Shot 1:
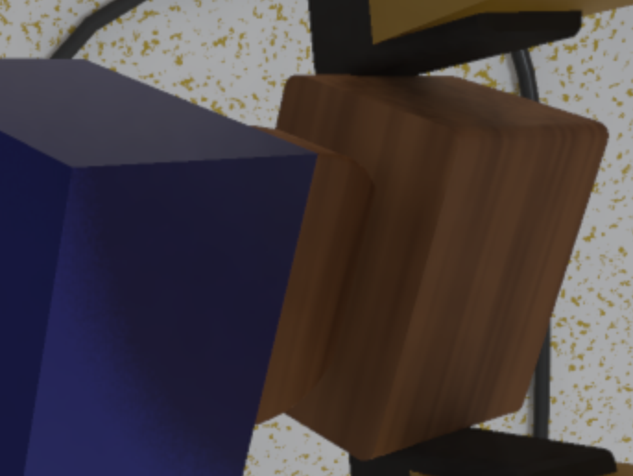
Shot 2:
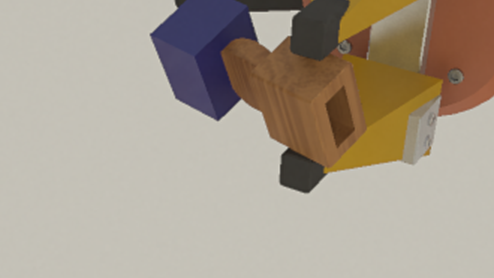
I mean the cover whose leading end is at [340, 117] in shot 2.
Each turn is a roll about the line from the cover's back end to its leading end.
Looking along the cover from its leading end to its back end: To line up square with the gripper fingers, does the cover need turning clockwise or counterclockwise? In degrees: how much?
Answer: Clockwise, 24°
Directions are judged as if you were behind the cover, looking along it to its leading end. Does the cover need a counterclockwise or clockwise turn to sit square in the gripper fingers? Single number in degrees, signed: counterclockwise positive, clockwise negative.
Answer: +24
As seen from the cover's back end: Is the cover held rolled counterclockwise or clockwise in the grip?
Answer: Clockwise
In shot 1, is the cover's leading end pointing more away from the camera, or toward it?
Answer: Away
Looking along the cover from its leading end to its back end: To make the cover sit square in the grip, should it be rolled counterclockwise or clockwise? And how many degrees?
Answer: Clockwise, 24°
